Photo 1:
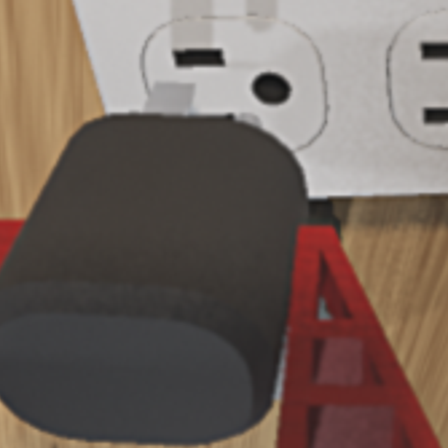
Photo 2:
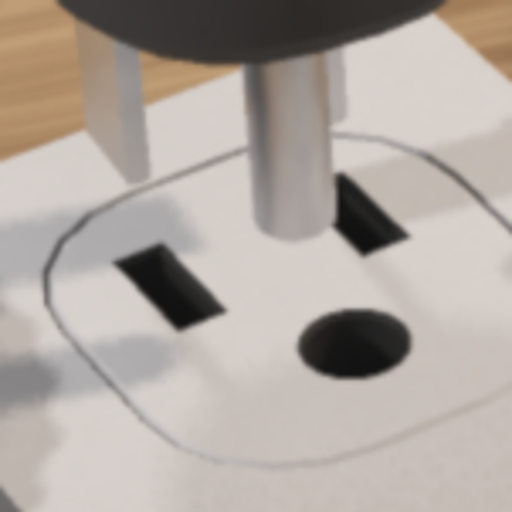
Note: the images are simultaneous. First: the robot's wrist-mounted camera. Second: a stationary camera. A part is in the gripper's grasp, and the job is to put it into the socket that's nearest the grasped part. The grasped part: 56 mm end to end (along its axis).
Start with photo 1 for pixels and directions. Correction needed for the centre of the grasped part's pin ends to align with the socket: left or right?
right
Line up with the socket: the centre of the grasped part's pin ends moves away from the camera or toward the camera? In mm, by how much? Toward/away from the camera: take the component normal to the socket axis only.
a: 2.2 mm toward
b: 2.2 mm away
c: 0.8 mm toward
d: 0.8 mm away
a
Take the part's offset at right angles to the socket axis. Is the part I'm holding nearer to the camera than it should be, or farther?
It's farther than it should be.
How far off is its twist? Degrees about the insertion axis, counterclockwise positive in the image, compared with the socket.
-5
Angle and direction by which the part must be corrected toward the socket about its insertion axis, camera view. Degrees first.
5° counterclockwise
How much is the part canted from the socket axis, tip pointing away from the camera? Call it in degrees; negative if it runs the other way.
1
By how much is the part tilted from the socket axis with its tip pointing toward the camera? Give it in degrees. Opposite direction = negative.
-1
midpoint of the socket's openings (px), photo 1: (236, 90)
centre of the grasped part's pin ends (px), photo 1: (212, 120)
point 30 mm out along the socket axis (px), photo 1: (207, 204)
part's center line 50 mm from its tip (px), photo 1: (134, 345)
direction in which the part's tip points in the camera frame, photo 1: [0.01, -0.63, 0.78]
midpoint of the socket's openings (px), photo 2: (304, 292)
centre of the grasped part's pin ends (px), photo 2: (253, 173)
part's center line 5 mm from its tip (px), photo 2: (247, 99)
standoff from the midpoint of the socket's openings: 7.2 mm
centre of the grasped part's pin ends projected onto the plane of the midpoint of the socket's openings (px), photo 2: (262, 273)
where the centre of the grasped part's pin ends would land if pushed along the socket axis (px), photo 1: (218, 96)
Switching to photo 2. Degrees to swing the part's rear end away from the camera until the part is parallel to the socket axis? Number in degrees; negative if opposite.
-2
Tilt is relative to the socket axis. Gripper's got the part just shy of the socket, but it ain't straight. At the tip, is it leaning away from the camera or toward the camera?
Toward
